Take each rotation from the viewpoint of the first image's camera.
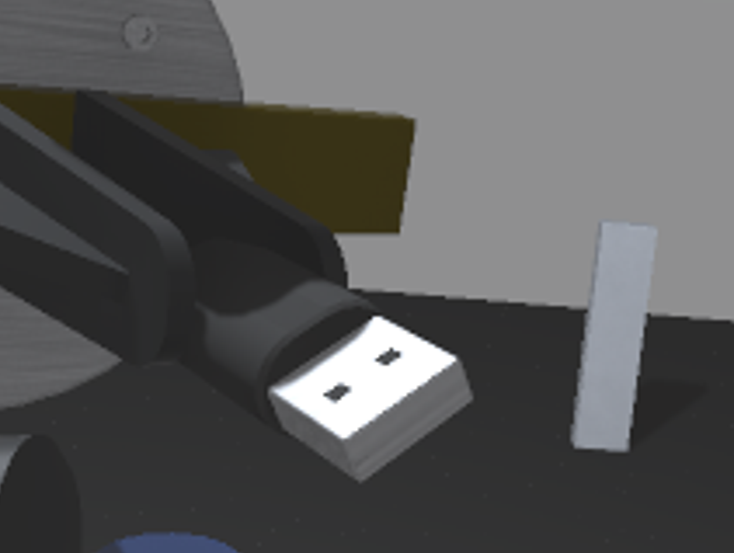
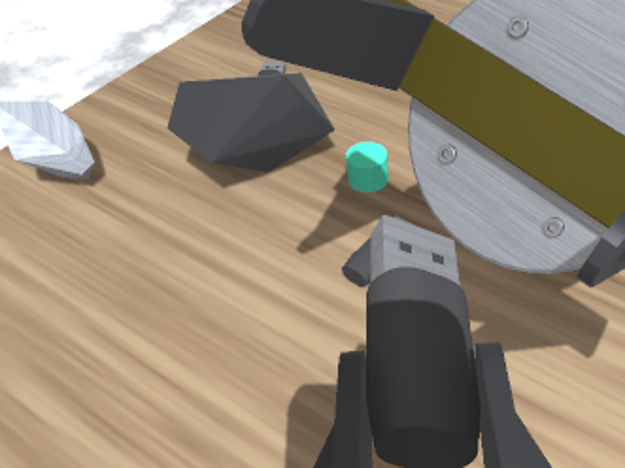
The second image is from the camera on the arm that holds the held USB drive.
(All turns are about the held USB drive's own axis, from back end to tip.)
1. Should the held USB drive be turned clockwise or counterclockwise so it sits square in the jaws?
clockwise
